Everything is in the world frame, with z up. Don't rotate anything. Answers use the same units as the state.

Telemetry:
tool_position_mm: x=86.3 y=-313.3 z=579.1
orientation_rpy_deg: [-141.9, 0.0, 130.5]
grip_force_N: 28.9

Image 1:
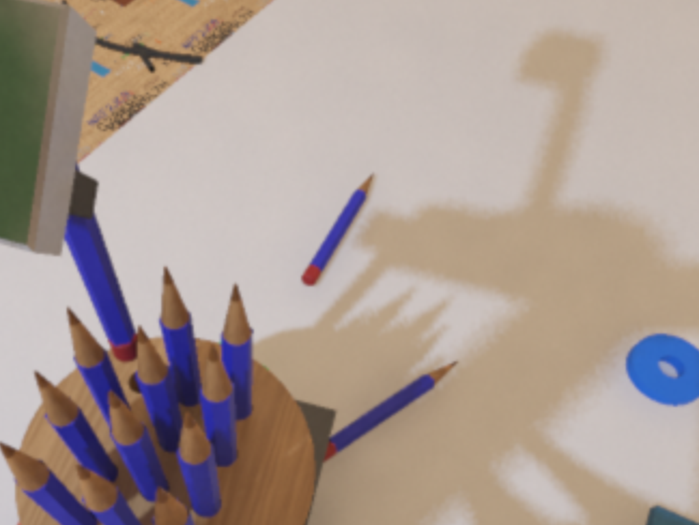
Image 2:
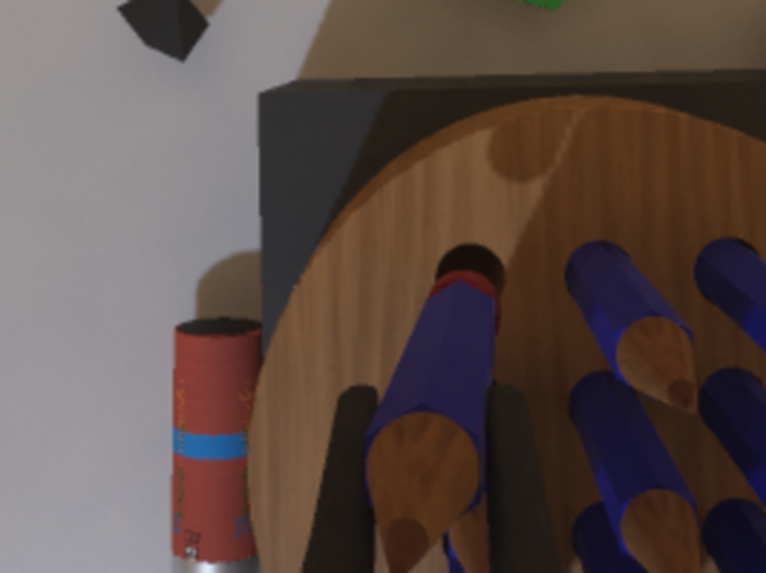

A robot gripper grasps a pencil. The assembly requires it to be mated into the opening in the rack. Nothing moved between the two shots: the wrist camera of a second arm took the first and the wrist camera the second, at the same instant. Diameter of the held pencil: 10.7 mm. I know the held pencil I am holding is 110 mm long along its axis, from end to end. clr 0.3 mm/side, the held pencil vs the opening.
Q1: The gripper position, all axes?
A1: x=86.3 y=-313.3 z=579.1

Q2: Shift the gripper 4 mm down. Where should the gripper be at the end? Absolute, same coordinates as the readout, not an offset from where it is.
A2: x=86.3 y=-313.3 z=575.1
